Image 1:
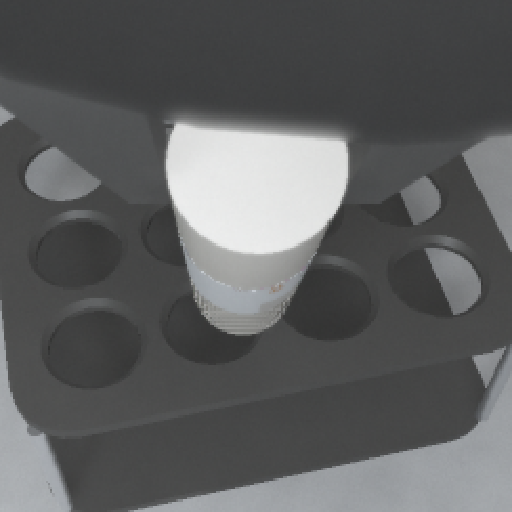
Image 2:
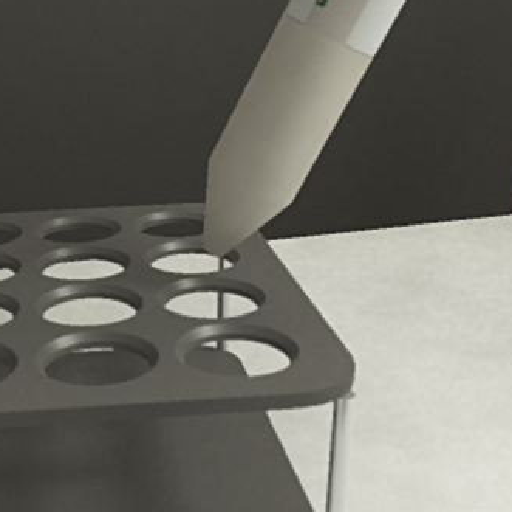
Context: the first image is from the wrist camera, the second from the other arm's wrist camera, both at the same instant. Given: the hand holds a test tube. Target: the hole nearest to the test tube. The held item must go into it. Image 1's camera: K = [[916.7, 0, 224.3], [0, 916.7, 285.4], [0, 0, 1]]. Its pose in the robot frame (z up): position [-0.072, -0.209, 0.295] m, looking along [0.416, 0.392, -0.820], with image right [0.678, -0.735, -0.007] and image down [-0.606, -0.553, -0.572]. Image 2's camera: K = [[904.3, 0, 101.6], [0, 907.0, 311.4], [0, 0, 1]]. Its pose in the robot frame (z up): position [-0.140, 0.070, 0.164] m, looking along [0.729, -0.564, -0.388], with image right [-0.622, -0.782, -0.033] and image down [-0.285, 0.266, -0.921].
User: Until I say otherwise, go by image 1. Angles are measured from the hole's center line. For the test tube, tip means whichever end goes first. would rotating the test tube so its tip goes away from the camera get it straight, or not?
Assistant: no
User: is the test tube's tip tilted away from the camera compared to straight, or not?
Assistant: yes
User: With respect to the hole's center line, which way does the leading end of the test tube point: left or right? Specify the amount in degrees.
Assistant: 0°
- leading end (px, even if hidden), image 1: (241, 298)
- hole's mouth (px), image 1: (212, 319)
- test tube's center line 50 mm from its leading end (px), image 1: (244, 267)
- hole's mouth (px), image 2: (211, 296)
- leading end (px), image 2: (212, 250)
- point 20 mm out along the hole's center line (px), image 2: (212, 230)
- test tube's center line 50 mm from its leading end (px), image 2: (296, 95)
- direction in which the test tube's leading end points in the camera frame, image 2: [-0.40, 0.82, 0.41]
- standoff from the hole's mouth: 11.1 mm
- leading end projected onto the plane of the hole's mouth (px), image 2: (212, 285)
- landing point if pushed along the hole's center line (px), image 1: (240, 318)
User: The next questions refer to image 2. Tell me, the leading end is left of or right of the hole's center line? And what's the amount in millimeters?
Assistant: right, 0.3 mm
